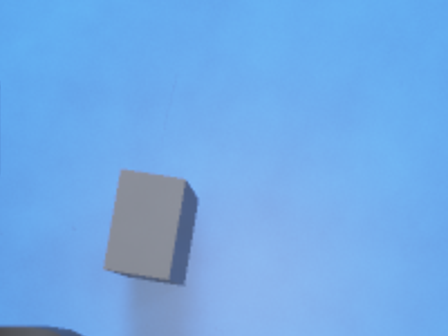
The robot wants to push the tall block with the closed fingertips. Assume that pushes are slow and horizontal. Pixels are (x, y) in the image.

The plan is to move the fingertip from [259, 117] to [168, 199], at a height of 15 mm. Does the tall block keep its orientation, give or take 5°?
No
